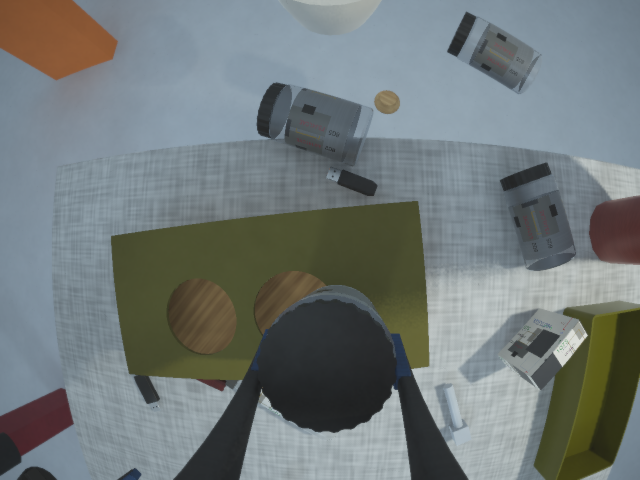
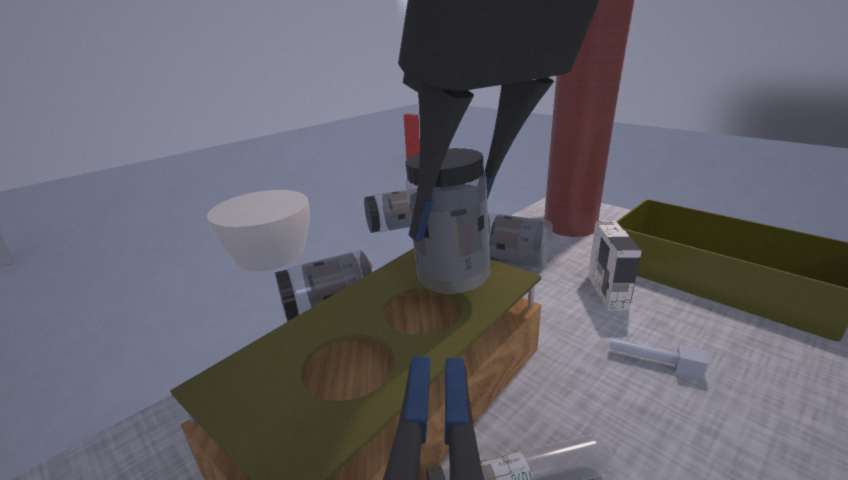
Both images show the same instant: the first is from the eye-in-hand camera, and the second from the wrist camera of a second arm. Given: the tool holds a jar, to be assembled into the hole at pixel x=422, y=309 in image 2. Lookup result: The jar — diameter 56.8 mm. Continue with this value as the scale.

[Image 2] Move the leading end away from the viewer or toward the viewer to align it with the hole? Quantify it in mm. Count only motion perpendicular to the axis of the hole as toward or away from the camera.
Toward, 17.9 mm

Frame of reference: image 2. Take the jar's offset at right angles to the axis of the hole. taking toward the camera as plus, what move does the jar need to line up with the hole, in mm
+17.9 mm

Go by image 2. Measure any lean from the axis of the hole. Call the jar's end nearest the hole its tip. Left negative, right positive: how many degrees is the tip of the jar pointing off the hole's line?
3°

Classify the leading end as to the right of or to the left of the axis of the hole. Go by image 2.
Right

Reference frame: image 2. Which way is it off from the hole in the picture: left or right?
Right
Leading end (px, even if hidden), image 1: (336, 327)
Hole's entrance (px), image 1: (294, 313)
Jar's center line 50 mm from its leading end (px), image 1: (332, 344)
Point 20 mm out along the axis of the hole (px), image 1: (290, 318)
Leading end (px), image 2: (453, 275)
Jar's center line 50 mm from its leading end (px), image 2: (448, 216)
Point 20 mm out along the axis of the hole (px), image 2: (421, 287)
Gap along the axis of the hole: 18.2 mm
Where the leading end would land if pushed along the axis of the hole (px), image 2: (454, 294)
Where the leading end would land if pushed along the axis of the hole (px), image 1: (336, 321)

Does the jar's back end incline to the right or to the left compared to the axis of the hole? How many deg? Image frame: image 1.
Left, 1 degree
